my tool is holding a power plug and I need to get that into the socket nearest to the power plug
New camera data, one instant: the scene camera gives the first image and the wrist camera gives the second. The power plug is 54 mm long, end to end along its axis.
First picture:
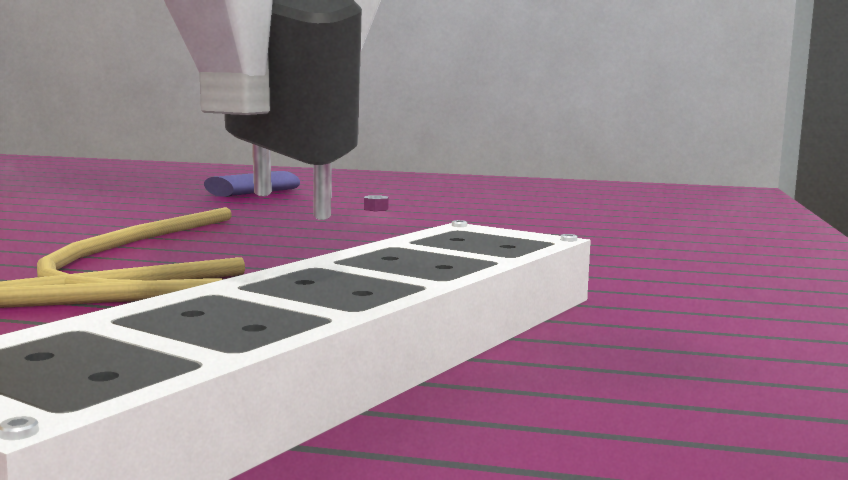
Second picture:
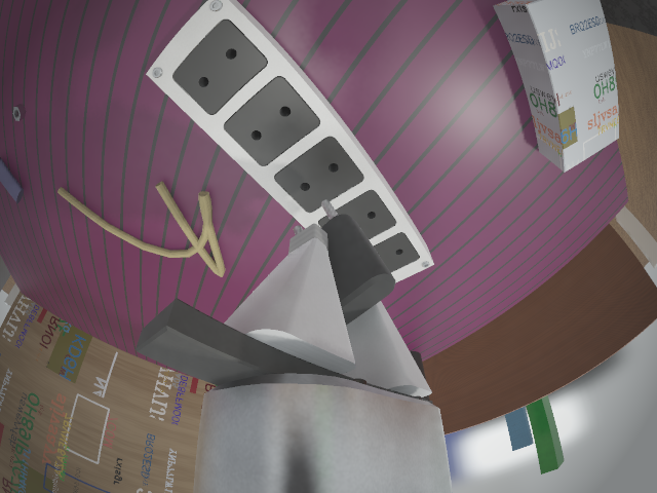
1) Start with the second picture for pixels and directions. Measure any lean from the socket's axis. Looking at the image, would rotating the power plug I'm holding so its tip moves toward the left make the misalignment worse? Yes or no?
Yes

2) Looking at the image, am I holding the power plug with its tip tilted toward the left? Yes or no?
Yes

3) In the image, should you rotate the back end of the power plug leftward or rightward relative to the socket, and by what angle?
Leftward, 20.7°

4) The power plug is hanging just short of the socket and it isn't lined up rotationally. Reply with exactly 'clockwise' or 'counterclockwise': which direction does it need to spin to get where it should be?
clockwise

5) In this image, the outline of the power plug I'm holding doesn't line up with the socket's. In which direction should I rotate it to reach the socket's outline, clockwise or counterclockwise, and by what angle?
Clockwise, 2.4°.

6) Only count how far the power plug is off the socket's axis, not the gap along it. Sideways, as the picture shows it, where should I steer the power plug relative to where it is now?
Further right

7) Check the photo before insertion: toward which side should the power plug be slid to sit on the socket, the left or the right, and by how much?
The right, 3 mm

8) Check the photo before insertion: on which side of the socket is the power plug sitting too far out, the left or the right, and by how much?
The left, 3 mm

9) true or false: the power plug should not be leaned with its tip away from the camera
false

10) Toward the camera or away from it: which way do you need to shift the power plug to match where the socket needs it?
Toward

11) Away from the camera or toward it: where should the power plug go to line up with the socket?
Toward it

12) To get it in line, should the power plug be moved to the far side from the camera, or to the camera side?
To the camera side, 10 mm.
